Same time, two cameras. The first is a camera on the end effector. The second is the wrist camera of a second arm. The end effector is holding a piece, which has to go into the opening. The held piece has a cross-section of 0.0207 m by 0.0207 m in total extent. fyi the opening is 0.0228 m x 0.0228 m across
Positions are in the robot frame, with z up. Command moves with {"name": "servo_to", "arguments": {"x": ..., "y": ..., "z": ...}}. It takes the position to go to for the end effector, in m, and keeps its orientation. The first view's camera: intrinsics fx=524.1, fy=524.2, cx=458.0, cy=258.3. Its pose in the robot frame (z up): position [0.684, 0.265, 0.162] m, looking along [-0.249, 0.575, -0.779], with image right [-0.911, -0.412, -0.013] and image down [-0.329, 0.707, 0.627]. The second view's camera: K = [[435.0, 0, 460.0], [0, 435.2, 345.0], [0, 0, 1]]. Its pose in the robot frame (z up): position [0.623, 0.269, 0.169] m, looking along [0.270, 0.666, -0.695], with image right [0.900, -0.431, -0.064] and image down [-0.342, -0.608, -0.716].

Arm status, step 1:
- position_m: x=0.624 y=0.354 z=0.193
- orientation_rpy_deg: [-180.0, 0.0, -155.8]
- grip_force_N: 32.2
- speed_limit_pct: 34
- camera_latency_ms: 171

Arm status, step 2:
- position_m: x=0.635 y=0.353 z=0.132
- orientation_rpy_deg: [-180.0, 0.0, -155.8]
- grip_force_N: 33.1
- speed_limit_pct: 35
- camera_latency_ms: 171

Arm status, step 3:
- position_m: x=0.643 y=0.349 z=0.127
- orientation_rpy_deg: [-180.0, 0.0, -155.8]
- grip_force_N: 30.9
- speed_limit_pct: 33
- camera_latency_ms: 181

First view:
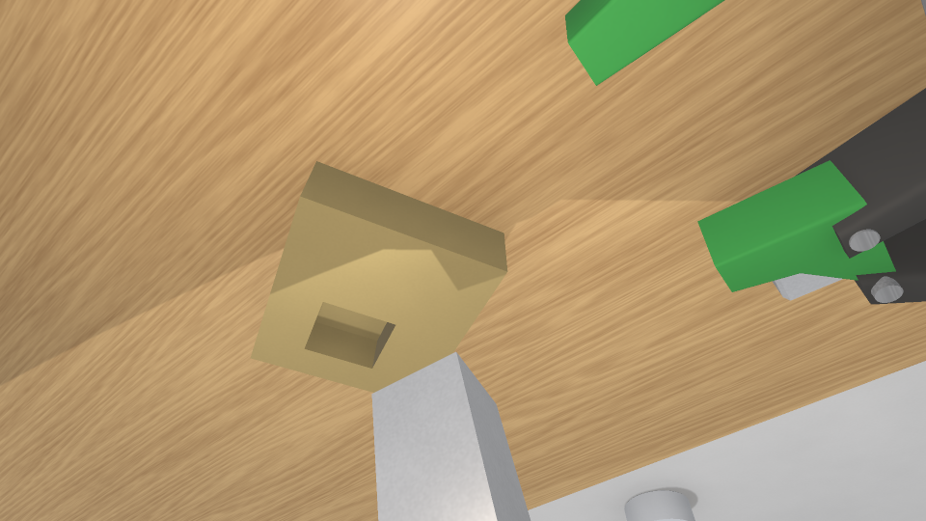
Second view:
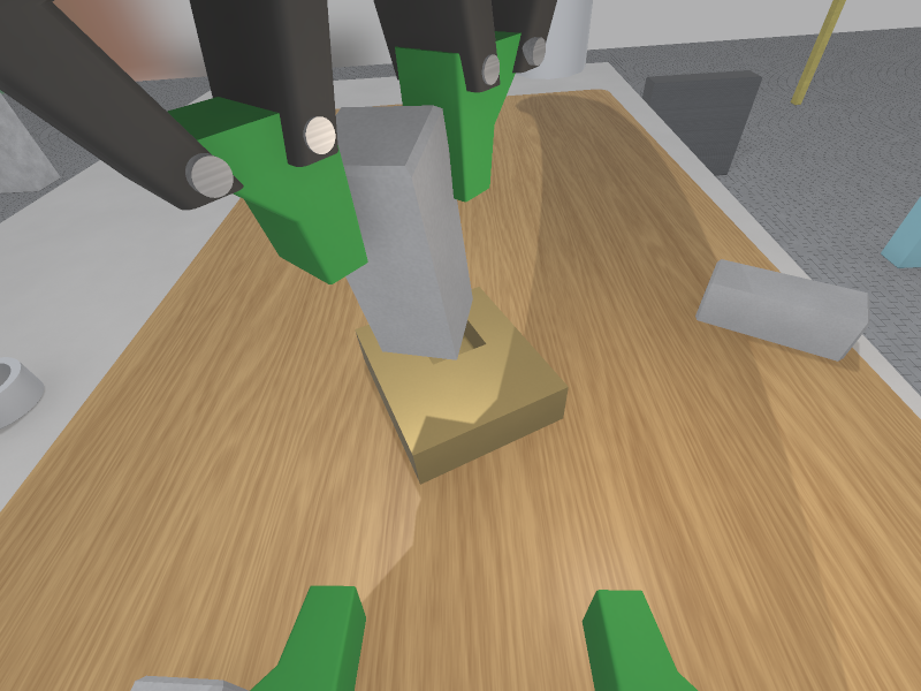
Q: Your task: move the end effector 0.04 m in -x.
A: {"name": "servo_to", "arguments": {"x": 0.603, "y": 0.349, "z": 0.127}}
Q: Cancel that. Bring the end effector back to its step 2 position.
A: {"name": "servo_to", "arguments": {"x": 0.635, "y": 0.353, "z": 0.132}}
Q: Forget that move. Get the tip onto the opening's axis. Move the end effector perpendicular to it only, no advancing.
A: {"name": "servo_to", "arguments": {"x": 0.660, "y": 0.382, "z": 0.127}}
